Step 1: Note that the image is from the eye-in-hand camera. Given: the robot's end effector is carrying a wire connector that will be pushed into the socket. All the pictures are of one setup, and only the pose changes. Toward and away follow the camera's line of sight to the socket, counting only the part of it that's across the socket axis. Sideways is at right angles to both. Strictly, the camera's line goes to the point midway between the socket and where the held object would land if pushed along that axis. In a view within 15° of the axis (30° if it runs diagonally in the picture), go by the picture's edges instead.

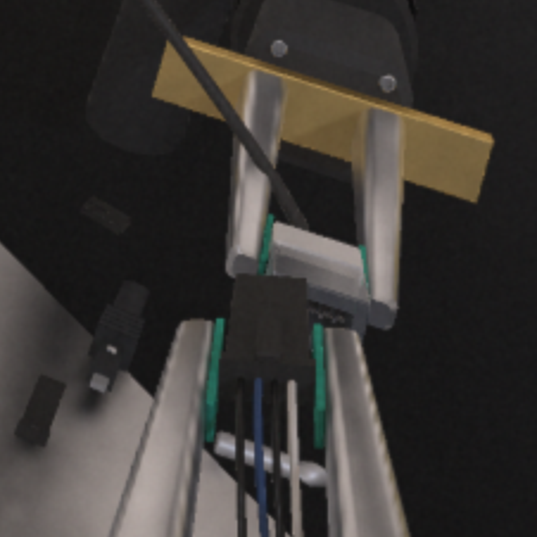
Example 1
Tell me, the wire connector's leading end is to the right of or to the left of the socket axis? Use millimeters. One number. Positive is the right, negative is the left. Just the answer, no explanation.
-7.8

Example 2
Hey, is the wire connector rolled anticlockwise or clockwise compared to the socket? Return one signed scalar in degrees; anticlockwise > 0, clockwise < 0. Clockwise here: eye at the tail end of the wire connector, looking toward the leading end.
12.6

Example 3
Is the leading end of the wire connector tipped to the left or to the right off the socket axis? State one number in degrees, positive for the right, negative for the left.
0.2

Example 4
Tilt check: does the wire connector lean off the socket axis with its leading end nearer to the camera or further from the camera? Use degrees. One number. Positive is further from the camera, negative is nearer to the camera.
0.0

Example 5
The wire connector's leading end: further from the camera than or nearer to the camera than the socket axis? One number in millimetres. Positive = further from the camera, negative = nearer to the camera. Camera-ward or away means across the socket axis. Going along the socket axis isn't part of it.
-4.9

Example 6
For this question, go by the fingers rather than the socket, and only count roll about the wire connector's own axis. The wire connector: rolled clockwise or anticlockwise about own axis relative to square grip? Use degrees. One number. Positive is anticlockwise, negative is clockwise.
-1.2

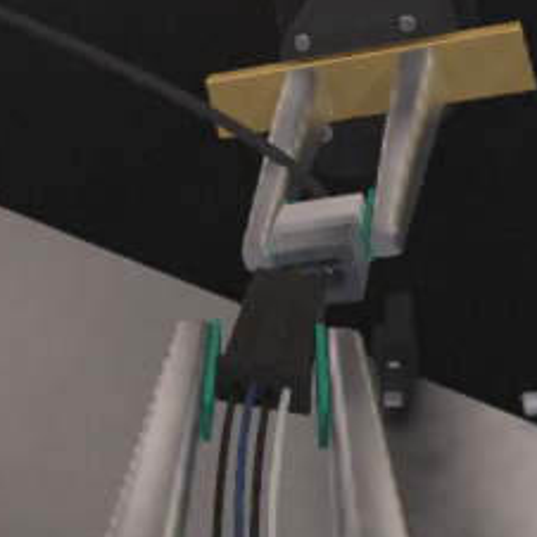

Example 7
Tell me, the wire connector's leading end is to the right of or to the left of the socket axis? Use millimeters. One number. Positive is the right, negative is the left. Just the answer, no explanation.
-2.8

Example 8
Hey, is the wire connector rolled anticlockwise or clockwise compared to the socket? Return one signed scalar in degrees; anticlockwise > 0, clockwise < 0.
-15.1

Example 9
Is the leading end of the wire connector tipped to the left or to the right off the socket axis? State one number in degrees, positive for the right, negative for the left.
-2.6

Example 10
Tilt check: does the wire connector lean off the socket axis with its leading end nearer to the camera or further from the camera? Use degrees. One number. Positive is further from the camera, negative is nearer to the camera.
-0.5

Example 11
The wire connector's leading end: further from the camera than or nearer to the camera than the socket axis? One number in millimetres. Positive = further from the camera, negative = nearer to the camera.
-2.8

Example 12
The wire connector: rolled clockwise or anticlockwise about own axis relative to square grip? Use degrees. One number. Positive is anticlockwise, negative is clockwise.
0.5

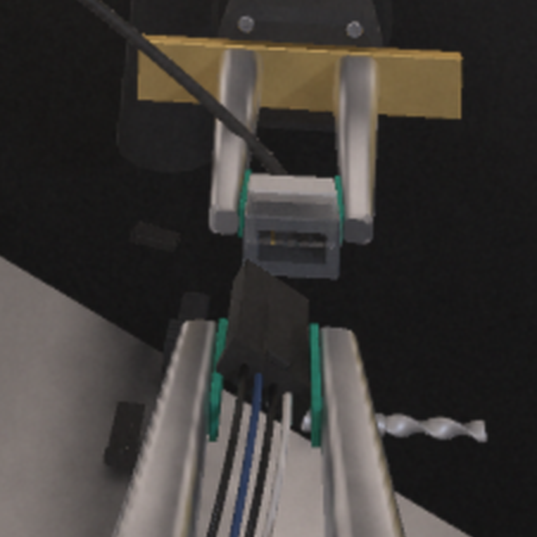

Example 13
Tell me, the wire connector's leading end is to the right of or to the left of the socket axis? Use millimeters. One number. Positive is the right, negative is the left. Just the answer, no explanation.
-4.0

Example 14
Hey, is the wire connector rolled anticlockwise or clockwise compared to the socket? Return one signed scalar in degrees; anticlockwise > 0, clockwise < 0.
-28.5

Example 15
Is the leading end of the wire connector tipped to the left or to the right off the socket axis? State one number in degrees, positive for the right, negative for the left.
0.3

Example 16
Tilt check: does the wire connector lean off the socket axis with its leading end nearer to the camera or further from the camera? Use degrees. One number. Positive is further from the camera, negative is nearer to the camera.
0.3

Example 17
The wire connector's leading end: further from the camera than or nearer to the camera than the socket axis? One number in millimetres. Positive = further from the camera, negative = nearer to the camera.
3.5

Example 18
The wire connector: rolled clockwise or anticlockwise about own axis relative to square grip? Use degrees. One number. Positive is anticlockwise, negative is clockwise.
-28.5
